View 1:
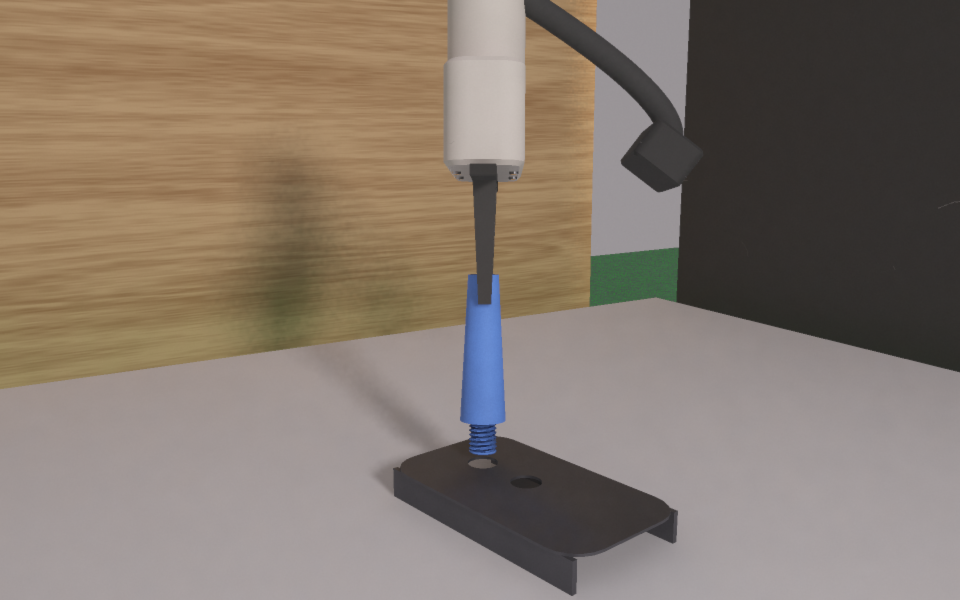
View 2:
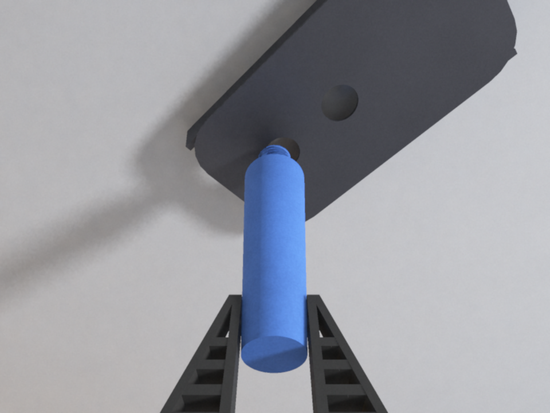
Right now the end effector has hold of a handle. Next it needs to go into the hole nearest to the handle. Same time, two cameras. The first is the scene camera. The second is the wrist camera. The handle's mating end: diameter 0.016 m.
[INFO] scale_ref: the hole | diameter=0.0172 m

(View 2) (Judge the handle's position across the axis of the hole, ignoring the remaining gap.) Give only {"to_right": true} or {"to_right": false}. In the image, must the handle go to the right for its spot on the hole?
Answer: {"to_right": true}
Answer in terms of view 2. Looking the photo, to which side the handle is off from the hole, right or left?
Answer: Left
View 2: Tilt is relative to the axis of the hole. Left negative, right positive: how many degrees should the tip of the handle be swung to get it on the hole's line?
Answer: -7.7°
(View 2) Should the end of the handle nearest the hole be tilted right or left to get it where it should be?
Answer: left
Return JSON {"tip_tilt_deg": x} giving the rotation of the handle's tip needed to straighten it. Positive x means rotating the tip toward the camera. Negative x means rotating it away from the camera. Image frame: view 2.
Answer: {"tip_tilt_deg": 2.3}
